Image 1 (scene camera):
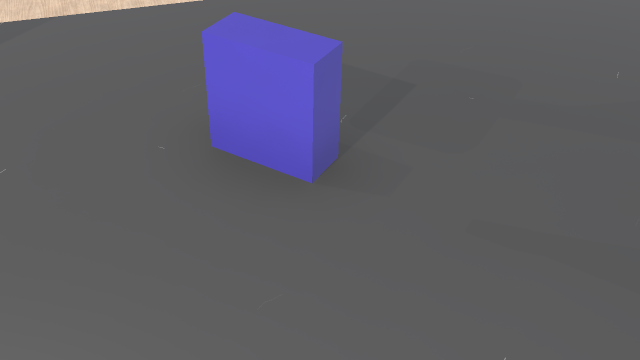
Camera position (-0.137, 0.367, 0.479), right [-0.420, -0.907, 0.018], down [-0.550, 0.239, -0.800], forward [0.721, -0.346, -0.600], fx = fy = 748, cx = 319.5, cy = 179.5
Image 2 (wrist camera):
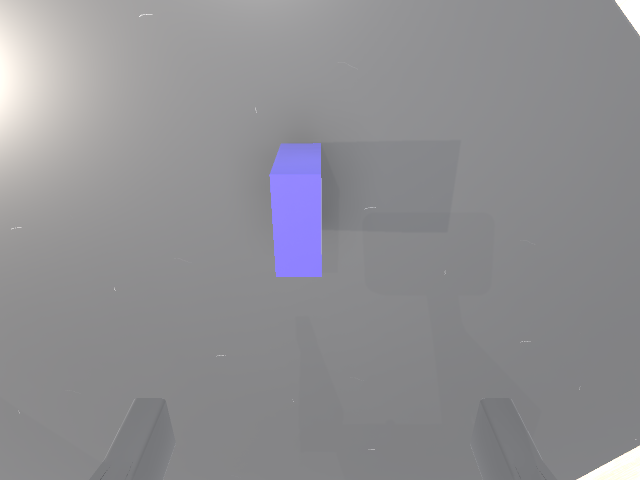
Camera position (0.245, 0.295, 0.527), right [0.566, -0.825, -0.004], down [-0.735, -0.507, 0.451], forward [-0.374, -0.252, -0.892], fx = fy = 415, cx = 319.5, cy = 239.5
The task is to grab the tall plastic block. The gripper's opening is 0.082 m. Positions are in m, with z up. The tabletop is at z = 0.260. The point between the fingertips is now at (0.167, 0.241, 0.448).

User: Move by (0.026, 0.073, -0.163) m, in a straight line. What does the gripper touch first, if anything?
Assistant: Nothing

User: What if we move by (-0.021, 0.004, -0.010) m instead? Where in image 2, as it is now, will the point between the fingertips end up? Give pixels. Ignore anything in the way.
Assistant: (271, 429)

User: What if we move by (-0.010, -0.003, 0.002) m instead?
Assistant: (309, 452)
